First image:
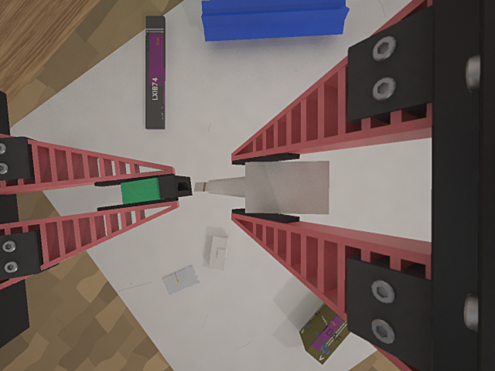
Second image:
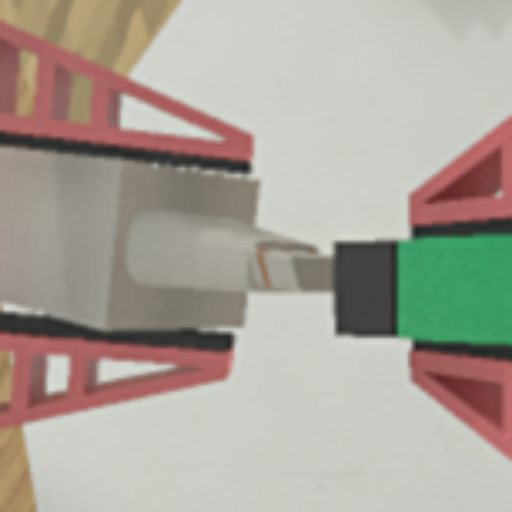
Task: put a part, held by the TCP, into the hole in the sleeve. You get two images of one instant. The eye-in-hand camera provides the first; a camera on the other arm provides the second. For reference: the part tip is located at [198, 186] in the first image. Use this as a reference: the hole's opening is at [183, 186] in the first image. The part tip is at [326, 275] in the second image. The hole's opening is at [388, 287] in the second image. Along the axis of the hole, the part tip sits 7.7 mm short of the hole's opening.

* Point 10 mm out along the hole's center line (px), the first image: [204, 183]
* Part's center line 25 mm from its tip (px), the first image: [254, 186]
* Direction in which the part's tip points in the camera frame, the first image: [-0.99, 0.00, 0.17]
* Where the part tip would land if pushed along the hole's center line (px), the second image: [380, 275]
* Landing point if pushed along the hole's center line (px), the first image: [182, 188]

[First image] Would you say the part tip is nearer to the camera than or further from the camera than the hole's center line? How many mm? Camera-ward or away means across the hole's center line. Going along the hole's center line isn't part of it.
1 mm nearer

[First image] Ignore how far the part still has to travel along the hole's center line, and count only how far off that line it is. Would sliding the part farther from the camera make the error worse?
No

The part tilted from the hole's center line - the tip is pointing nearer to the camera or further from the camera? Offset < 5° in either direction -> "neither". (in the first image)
neither

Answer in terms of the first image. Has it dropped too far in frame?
Yes

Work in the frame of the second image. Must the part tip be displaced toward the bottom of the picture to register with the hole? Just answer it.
Yes

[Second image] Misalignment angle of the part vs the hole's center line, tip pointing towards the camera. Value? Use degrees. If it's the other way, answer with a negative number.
0
